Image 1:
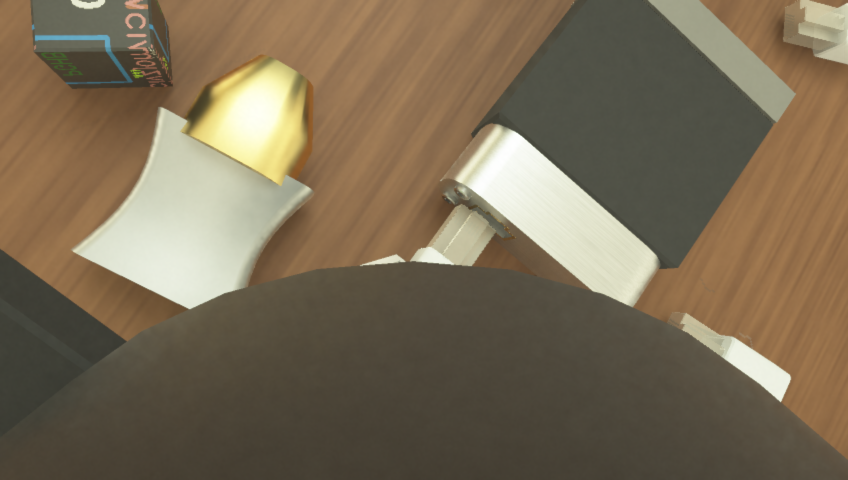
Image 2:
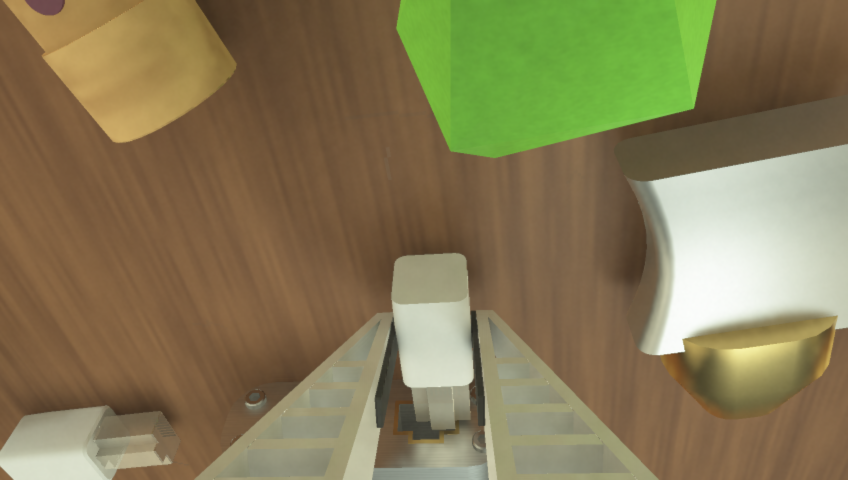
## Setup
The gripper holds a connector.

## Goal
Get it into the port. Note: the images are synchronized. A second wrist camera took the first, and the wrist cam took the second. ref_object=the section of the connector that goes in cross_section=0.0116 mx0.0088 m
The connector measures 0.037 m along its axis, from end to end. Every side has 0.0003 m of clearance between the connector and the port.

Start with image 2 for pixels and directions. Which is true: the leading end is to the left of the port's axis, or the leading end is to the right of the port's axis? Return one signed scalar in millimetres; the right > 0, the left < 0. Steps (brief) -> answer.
Leading end at (443, 408), port at (426, 417)
Gap along the axis ≈ 1.2 mm
Pushed straight in, it lands at (443, 412)
Its miss has a component of 17.5 px to the right
Scale that way ≈ 4.58 px/mm
Offset = 17.5 / 4.58 = 3.8 mm
=> 3.8

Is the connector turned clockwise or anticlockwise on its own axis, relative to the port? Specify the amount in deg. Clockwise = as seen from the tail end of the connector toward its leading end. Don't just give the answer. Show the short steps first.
Across its leading end, its midline runs from (416, 409) to (470, 407)
Matched to the port, that would run from (416, 409) to (470, 407)
So it's rolled about 0°
=> 0°

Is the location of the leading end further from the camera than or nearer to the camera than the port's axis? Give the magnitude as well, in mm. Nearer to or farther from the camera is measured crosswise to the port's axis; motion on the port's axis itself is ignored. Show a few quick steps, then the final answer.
Image 2: leading end at (443, 408), port at (426, 417)
Image 1: leading end at (476, 218), port at (490, 222)
Let g be the gap along the axis, d the offset away from image 2's camera, and s the offset to the right in image 2
s ≈ 3.8 mm
In image 2 it looks 1.4 mm out along the axis: 0.62 g + 0.79 d - 0.02 s = 1.4
In image 1 it looks 1.3 mm out along the axis: 0.96 g + 0.27 d - 0.04 s = 1.3
Solving: g = 1.3 mm, d = 0.9 mm
=> Further, 0.9 mm

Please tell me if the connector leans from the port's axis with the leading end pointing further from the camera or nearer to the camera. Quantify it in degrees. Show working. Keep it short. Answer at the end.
Leading end at (443, 408)
30 mm back along its center line: (432, 307)
If it were straight, that would be at (437, 306)
The difference has a component of 0.2 px further from the camera
At about 3.58 px/mm, that's 0.2 / 3.58 = 0.1 mm
Its tail end leans asin(0.1 / 30) = 0° that way
=> 0°
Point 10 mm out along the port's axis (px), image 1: (468, 252)
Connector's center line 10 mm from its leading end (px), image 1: (454, 247)
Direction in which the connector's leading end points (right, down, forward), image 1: [0.58, -0.79, 0.19]
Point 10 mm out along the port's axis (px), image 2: (423, 386)
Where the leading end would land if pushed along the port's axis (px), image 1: (478, 214)

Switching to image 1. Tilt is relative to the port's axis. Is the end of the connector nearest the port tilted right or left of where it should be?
left

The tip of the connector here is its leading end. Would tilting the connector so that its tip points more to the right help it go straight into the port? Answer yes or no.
yes

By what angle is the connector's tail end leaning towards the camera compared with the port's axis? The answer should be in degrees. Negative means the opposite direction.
0
